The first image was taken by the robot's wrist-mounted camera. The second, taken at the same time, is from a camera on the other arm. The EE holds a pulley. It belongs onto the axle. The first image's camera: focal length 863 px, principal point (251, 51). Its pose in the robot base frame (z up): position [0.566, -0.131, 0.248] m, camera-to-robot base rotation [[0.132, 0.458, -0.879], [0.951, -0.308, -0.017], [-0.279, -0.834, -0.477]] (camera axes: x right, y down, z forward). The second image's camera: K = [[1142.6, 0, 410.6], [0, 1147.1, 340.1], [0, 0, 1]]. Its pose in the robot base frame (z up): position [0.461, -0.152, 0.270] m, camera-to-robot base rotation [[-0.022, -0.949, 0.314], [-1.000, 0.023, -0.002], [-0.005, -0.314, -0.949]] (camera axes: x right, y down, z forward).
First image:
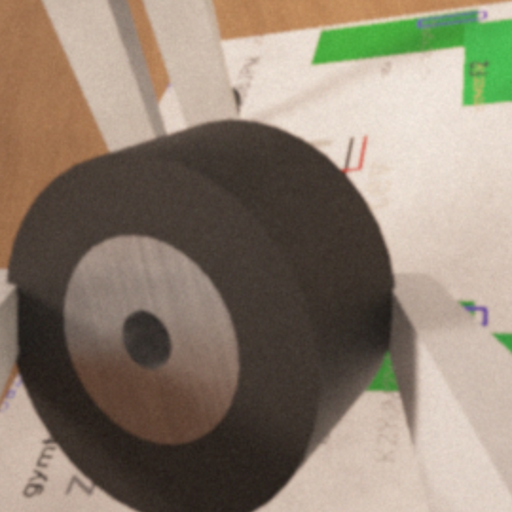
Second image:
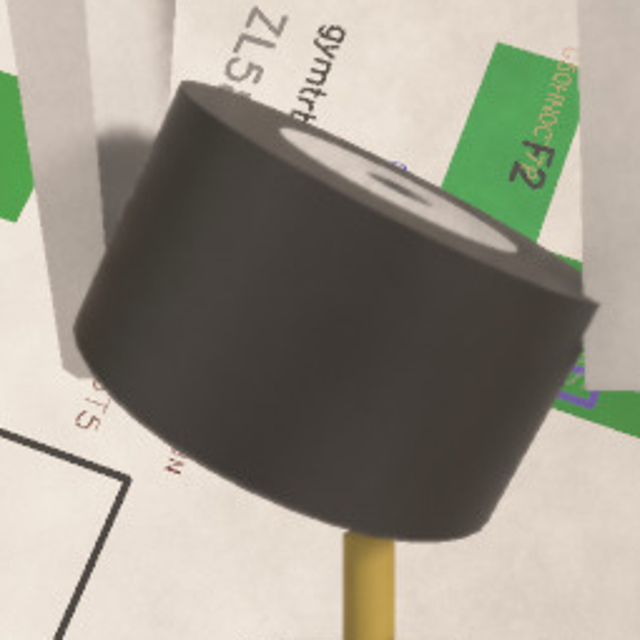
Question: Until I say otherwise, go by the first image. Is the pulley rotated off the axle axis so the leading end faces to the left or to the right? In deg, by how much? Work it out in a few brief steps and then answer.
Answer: Leading end at (249, 272)
20 mm back along its center line: (155, 333)
If it were straight, that would be at (250, 354)
The difference has a component of 96.5 px to the left
At about 9.88 px/mm, that's 96.5 / 9.88 = 9.8 mm
Its tail end leans asin(9.8 / 20) = 29° that way, so its leading end points to the right
So: 29° right

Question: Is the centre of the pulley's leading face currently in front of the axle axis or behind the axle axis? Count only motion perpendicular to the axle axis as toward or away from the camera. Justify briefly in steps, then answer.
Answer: The first image: leading end at (249, 272), axle at (214, 290)
The second image: leading end at (286, 417), axle at (368, 534)
Let g be the gap along the axis, d the offset away from the first image's camera, and s the offset to the right in the first image
s ≈ 4.4 mm
In the first image it looks -2.5 mm out along the axis: 0.42 g + 0.91 d - 0.04 s = -2.5
In the second image it looks 9.8 mm out along the axis: 0.98 g + 0.18 d + 0.07 s = 9.8
Solving: g = 11.1 mm, d = -7.7 mm
So: in front

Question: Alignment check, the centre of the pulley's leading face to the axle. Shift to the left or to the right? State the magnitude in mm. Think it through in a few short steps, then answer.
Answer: Leading end at (249, 272), axle at (214, 290)
Gap along the axis ≈ 11.1 mm
Pushed straight on, it lands at (248, 238)
Its miss has a component of 32.7 px to the right
Scale that way ≈ 7.35 px/mm
Offset = 32.7 / 7.35 = 4.4 mm
So: 4.4 mm left

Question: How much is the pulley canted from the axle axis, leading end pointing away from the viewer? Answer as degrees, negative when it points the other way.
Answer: +2
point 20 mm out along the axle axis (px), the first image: (208, 366)
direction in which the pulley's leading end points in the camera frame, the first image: [0.48, -0.09, 0.87]
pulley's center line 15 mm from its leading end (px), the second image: (364, 261)
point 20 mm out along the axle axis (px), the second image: (368, 312)
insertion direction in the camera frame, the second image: [0.00, 1.00, 0.02]
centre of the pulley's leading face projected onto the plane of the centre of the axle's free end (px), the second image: (287, 547)

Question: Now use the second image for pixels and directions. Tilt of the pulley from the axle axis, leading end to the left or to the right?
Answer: left

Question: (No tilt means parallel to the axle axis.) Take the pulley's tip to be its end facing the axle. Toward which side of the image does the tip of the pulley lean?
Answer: Left

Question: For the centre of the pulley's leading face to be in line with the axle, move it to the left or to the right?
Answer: right

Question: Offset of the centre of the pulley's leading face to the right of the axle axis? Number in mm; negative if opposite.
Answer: -7.2
